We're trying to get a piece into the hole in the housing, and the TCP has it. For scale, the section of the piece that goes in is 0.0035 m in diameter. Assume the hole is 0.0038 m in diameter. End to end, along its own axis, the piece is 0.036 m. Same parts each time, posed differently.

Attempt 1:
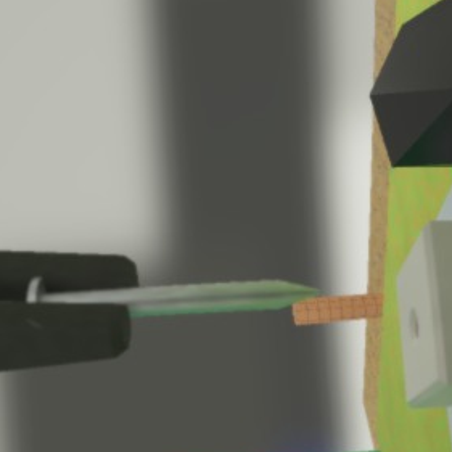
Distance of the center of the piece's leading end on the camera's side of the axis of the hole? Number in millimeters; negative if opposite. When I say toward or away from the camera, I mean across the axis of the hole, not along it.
4.9
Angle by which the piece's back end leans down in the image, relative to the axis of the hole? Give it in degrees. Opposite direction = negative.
0.9
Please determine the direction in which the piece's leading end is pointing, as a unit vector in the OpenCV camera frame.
[1.00, -0.05, 0.08]

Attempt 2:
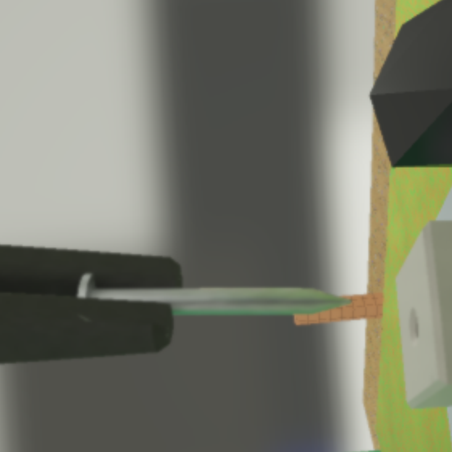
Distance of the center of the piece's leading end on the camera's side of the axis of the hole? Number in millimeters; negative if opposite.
-1.0
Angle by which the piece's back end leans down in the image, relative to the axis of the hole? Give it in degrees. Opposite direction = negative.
-2.3
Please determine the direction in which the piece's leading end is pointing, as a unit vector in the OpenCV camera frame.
[1.00, 0.00, 0.02]

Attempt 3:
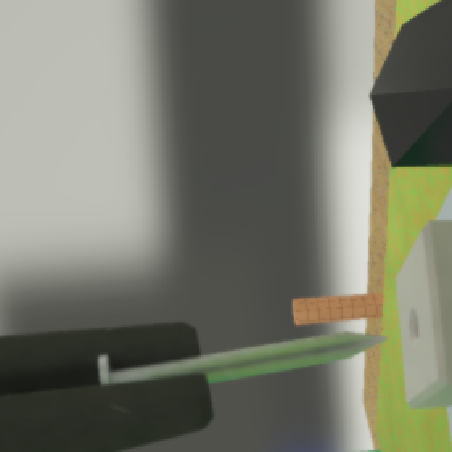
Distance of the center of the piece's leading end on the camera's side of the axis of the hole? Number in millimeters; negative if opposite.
1.6
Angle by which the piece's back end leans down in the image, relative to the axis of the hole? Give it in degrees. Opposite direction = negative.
7.3
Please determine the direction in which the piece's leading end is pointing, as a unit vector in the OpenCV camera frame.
[0.96, -0.16, 0.24]

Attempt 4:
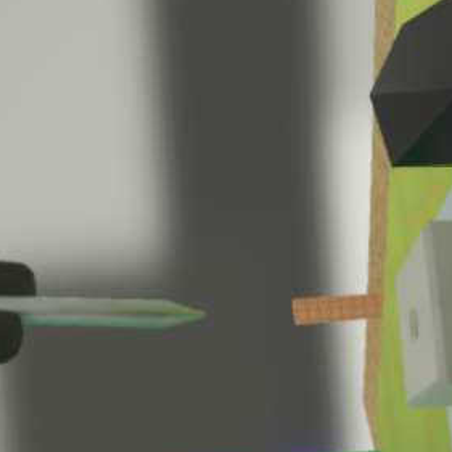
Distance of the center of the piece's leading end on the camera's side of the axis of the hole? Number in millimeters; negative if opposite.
2.4
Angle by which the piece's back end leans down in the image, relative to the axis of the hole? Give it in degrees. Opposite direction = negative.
-3.6
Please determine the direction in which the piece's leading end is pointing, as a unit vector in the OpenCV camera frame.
[0.99, 0.03, 0.16]

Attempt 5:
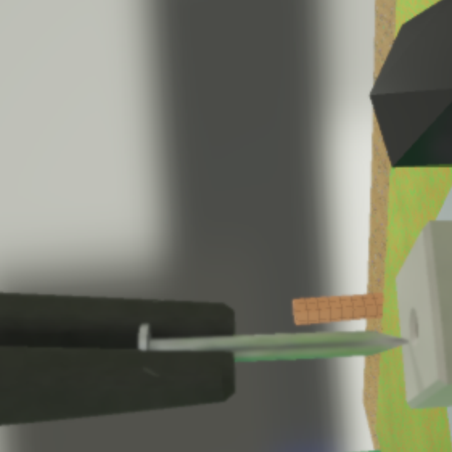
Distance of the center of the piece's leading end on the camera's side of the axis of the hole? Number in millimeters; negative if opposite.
-3.4
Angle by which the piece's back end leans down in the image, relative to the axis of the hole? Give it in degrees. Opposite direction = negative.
0.0
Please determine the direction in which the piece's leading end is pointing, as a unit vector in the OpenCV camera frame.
[0.99, -0.04, 0.09]

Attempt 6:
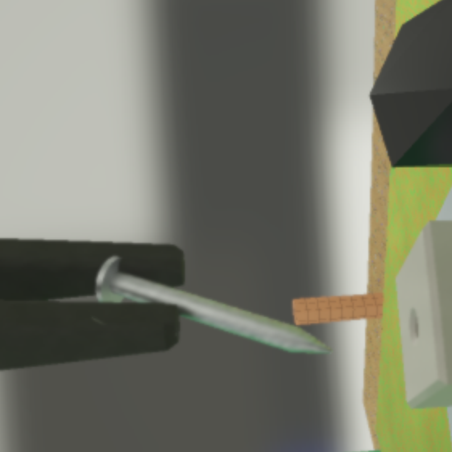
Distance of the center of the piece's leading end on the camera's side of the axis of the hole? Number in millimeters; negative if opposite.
-1.1
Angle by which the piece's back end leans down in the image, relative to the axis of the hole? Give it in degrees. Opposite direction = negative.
-19.0
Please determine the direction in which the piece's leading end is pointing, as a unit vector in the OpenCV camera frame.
[0.92, 0.28, -0.27]
